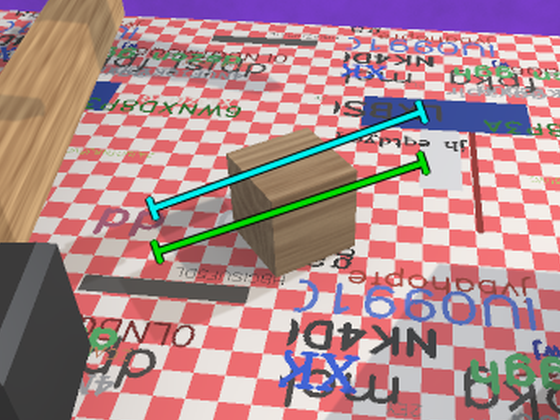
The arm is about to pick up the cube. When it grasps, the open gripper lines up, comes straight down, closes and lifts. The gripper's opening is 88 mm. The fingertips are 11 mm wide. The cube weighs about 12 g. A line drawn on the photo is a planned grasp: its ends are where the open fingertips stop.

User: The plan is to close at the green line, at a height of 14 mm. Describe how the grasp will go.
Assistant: It's held firmly, and lifts cleanly.
